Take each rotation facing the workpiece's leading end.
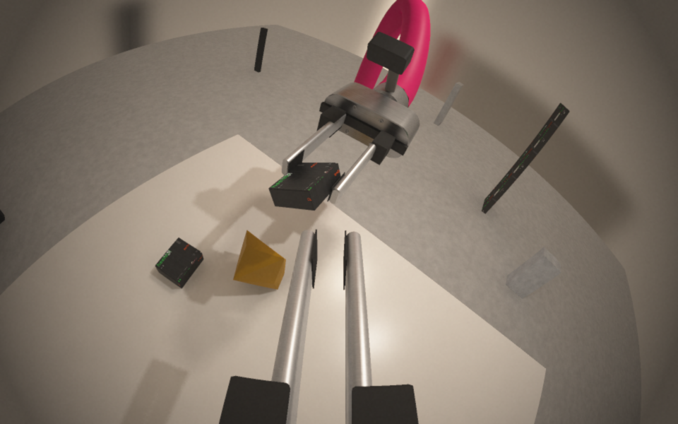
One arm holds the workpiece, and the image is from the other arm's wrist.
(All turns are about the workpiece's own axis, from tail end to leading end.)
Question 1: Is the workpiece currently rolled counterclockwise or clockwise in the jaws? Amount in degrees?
Counterclockwise, 31°

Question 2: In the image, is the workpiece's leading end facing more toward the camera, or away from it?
Toward

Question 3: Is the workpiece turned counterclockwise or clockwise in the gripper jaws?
Counterclockwise
